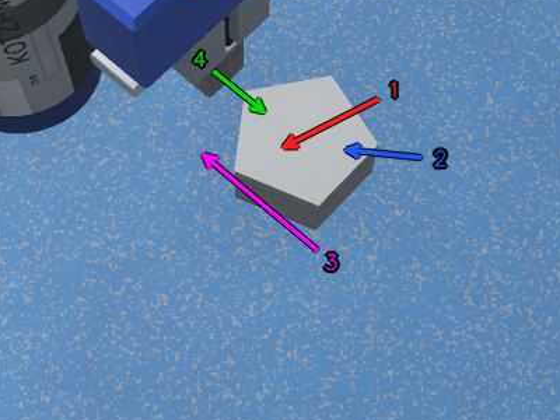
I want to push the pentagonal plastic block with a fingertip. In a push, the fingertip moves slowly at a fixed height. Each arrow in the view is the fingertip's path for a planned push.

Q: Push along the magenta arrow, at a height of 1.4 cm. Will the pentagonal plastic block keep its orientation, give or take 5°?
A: No
